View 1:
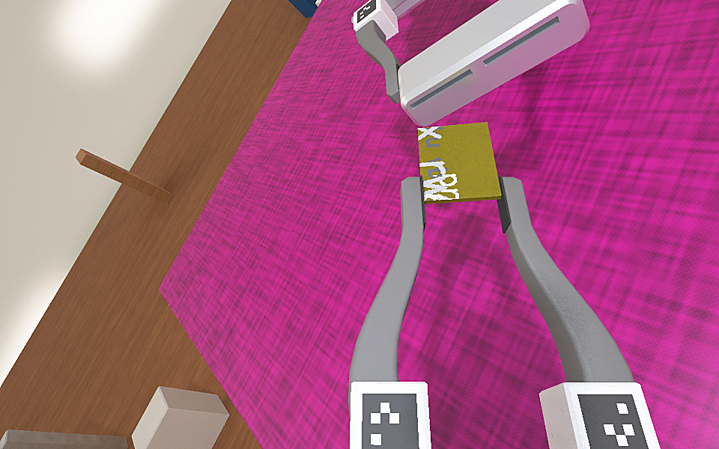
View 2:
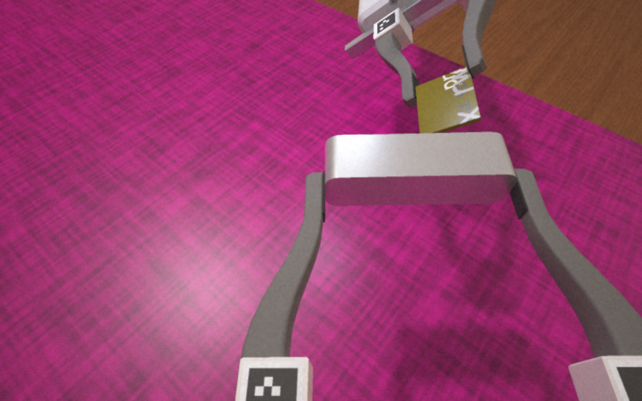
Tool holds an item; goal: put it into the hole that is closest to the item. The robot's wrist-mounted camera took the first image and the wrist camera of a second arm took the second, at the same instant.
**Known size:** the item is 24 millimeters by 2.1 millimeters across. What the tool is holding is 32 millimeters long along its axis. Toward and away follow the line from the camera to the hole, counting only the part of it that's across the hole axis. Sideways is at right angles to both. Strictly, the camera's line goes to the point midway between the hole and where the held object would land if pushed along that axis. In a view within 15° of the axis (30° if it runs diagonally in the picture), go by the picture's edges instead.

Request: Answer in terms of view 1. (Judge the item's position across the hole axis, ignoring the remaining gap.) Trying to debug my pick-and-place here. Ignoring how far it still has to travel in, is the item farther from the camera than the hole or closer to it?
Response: Farther
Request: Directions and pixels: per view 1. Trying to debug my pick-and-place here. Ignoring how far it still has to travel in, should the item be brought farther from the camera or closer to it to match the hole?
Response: Closer
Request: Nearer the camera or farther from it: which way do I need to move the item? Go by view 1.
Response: Nearer the camera.
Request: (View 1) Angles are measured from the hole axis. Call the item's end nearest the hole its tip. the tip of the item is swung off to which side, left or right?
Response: right
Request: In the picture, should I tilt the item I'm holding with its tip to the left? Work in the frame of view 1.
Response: Yes
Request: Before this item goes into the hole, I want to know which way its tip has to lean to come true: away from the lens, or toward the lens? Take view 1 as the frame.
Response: Away from the lens
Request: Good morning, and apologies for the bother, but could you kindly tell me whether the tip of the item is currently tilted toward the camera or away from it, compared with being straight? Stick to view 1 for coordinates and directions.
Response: Toward
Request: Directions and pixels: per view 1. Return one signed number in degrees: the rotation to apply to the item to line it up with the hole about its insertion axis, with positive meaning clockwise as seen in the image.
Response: -29.1
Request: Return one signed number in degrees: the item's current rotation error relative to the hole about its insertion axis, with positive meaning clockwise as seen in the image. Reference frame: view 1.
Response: 29.1
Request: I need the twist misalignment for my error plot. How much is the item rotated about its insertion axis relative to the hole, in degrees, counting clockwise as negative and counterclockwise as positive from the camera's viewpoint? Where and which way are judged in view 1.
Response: -29.1°
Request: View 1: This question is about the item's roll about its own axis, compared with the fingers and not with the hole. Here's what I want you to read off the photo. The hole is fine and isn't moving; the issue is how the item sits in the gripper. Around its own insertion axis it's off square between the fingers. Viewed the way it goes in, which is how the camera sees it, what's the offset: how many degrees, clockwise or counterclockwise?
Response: 7.6 degrees counterclockwise
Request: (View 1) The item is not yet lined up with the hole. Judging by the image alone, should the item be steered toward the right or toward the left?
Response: Toward the left
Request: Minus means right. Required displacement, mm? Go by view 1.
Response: 1.4 mm
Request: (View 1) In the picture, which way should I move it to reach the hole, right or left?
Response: left
